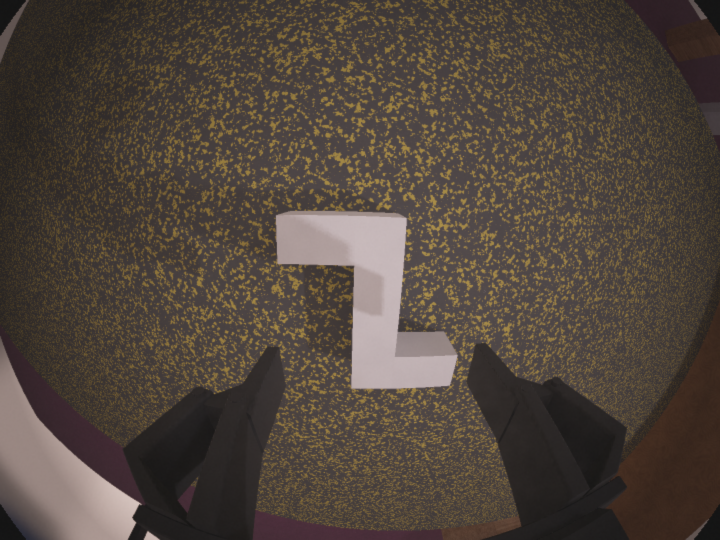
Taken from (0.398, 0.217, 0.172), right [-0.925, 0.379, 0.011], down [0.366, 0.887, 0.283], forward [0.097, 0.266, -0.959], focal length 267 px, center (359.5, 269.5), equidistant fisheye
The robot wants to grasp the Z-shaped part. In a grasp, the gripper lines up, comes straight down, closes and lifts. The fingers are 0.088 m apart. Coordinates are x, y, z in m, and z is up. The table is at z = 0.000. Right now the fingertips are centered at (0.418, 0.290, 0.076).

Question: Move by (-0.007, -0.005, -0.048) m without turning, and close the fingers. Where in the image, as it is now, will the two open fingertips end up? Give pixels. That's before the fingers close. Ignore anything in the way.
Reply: (307, 310) and (450, 308)

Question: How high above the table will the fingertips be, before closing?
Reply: 0.028 m

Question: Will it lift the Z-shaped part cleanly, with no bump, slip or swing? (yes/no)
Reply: yes

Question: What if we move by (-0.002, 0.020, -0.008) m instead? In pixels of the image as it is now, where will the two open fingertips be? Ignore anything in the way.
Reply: (309, 385) and (474, 379)

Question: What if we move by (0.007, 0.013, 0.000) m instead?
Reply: (284, 391) and (462, 387)
